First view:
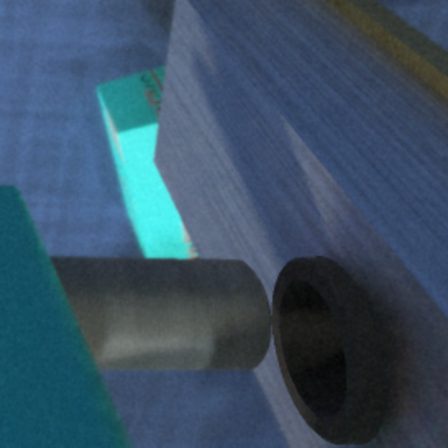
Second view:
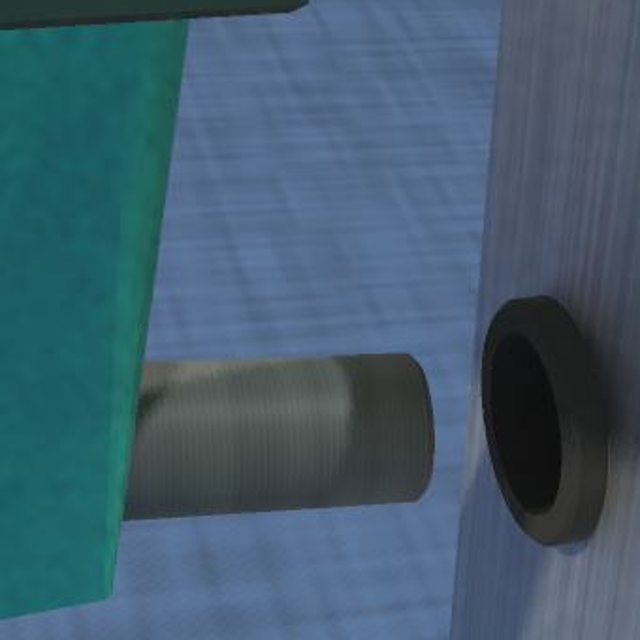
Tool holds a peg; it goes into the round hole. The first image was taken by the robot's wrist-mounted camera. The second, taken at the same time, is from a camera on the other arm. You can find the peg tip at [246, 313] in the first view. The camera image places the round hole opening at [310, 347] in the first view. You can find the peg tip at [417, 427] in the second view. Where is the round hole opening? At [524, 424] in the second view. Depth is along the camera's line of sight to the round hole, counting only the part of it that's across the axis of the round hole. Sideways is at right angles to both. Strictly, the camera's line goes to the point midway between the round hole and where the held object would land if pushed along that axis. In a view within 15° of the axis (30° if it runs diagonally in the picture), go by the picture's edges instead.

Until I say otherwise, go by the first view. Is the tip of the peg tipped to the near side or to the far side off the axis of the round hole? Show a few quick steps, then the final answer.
Tip at [246, 313]
10 mm back along its center line: [151, 312]
If it were straight, that would be at [148, 316]
The difference has a component of 2.9 px to the near side
At about 2.72 px/mm, that's 2.9 / 2.72 = 1.1 mm
Its tail end leans asin(1.1 / 10) = 6° that way, so its tip points to the far side
So: Far side

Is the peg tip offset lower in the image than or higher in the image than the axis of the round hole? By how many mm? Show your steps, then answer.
Tip at [246, 313], round hole at [310, 347]
Gap along the axis ≈ 6.6 mm
Pushed straight in, it lands at [310, 310]
Its miss has a component of 36.6 px toward the top of the picture
Scale that way ≈ 10.66 px/mm
Offset = 36.6 / 10.66 = 3.4 mm
So: Higher, 3.4 mm

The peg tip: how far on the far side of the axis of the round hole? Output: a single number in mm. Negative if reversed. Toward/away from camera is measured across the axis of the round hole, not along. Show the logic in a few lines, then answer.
The first view: tip at [246, 313], round hole at [310, 347]
The second view: tip at [417, 427], round hole at [524, 424]
Let g be the gap along the axis, d the offset away from the first view's camera, and s the offset downward in the first view
s ≈ -3.4 mm
In the first view it looks 5.2 mm out along the axis: 0.9 g + 0.43 d + 0.01 s = 5.2
In the second view it looks -1.0 mm across the axis (down is positive): 0.98 d - 0.21 s = -1.0
Solving: g = 6.7 mm, d = -1.7 mm
So: -1.7
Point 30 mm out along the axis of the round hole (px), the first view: [17, 357]
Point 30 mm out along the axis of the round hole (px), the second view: [89, 490]
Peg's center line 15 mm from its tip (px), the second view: [201, 438]
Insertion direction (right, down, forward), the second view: [0.89, -0.17, 0.42]
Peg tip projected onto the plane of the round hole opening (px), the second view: [504, 414]
